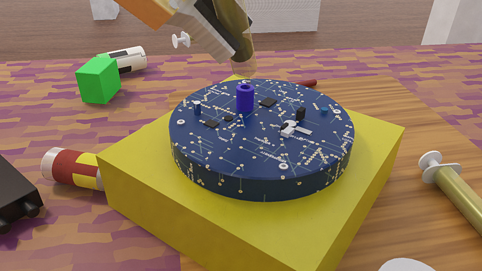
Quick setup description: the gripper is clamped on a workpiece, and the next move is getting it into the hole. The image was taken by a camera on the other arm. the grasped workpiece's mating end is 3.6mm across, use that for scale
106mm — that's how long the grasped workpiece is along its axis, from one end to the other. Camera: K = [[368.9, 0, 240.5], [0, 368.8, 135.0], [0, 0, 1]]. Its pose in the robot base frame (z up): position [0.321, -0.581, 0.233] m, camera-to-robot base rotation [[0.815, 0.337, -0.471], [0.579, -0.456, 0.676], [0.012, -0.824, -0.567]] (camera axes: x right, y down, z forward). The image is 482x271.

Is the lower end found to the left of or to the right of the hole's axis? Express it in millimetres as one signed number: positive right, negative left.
2.4

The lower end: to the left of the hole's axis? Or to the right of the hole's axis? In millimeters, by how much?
right, 2.4 mm

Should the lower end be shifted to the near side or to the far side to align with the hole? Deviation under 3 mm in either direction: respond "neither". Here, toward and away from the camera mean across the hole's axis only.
neither

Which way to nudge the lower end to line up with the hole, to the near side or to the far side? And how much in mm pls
near side, 0.5 mm

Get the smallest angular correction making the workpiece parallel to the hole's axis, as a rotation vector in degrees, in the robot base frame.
[-26, -6, 0]

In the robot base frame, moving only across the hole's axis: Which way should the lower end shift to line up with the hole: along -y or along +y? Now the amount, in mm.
-y, 1.8 mm

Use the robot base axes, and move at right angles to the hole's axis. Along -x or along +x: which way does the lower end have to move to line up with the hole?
-x

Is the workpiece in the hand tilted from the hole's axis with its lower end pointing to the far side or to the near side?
far side

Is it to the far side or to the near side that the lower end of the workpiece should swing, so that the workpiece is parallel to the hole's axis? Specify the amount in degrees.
near side, 25 degrees

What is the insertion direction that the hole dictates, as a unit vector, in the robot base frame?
[0.00, 0.00, -1.00]

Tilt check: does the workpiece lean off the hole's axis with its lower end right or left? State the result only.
right

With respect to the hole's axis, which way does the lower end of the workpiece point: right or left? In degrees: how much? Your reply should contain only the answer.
right, 10 degrees
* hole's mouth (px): (245, 87)
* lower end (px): (249, 85)
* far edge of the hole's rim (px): (245, 84)
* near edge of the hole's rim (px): (245, 89)
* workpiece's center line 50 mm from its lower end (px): (235, 27)
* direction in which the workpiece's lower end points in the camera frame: [0.17, 0.50, 0.85]

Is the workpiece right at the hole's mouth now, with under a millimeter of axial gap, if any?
yes
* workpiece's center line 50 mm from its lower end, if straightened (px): (251, 6)
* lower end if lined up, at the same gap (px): (245, 86)
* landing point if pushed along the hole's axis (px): (249, 86)
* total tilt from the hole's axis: 27 degrees
